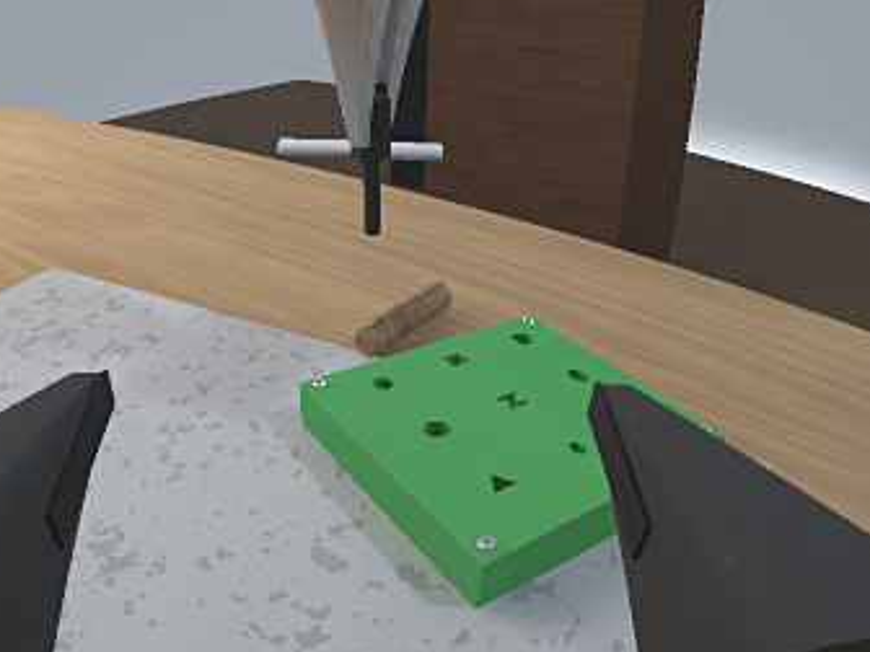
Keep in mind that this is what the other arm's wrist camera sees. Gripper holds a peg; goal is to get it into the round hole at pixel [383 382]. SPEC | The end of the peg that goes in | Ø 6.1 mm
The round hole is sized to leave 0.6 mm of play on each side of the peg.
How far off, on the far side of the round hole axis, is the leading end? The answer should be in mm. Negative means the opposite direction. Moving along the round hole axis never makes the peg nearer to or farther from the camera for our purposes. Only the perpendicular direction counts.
32
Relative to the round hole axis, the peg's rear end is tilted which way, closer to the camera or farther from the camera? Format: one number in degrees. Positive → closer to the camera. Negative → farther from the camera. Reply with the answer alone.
5
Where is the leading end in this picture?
(372,233)
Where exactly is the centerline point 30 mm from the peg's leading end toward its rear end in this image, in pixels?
(371,157)
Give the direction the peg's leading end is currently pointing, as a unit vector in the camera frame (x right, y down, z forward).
[0.02, 0.82, 0.57]
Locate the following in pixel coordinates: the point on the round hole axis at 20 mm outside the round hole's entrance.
(384,333)
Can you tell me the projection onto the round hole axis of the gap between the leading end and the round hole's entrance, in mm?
45 mm
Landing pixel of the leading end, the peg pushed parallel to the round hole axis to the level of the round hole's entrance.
(371,339)
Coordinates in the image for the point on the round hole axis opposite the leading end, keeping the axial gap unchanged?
(386,268)
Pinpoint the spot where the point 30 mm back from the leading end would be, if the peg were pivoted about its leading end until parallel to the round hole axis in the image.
(373,155)
